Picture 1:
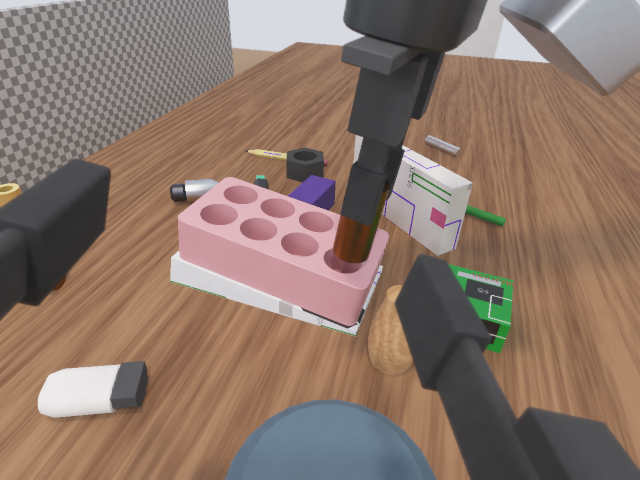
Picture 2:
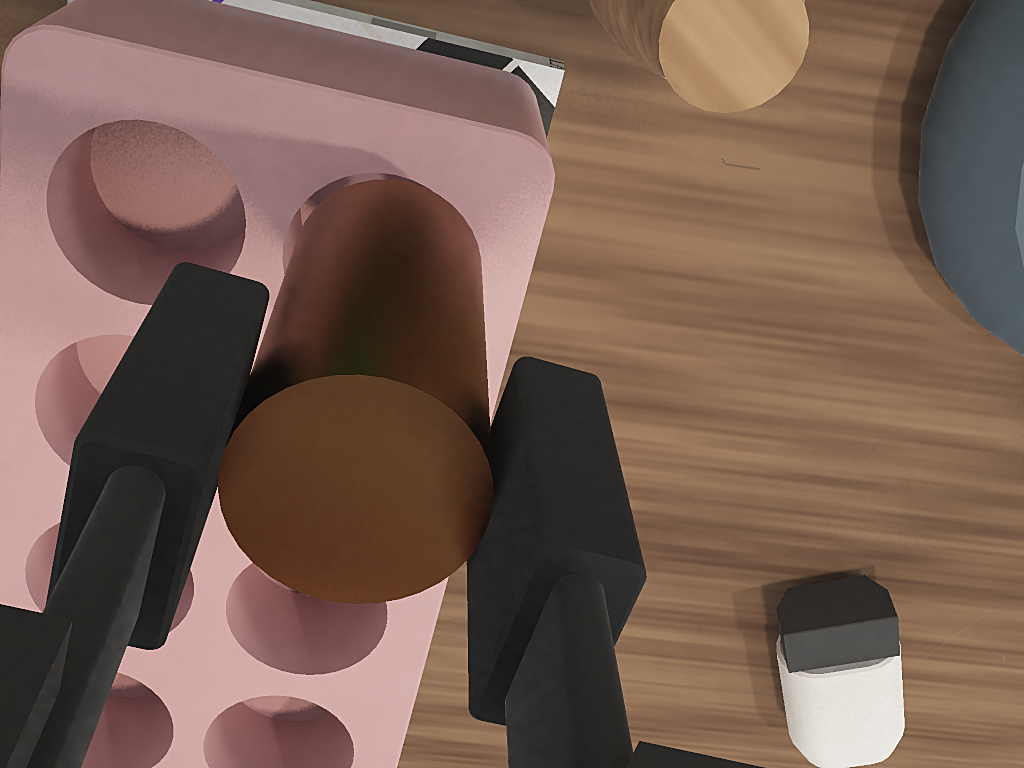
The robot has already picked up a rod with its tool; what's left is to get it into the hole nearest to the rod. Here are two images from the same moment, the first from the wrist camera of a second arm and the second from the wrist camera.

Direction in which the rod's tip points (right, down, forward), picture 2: [-0.04, -0.47, 0.88]
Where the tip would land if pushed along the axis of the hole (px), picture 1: [347, 263]
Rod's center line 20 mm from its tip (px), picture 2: [377, 342]
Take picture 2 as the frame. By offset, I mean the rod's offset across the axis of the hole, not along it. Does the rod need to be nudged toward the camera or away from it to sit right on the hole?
Away from it
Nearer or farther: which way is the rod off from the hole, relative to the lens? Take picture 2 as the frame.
Nearer
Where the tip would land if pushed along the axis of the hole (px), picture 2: [392, 240]
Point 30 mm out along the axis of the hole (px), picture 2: [361, 371]
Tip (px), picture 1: [350, 251]
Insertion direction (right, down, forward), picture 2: [-0.04, -0.47, 0.88]
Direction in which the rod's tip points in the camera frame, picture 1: [-0.16, 0.78, 0.60]
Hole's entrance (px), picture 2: [378, 264]
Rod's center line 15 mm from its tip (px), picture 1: [356, 231]
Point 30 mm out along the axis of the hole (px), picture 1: [352, 221]
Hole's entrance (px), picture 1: [342, 260]
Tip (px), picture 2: [388, 269]
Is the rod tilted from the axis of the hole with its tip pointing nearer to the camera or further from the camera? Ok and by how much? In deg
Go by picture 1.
0 degrees
